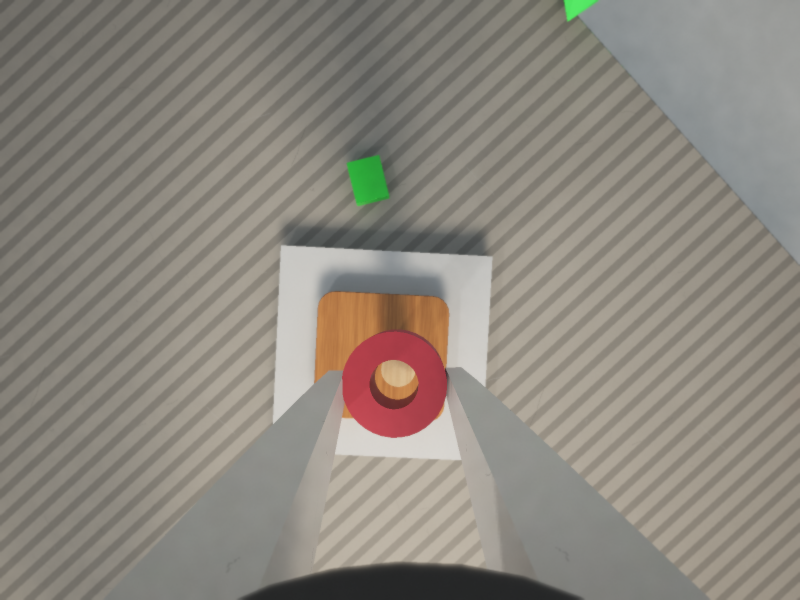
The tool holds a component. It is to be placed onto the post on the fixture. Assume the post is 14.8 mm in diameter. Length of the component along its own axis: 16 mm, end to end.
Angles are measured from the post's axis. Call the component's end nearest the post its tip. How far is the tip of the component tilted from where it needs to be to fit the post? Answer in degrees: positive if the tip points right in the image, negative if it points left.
+4.4°
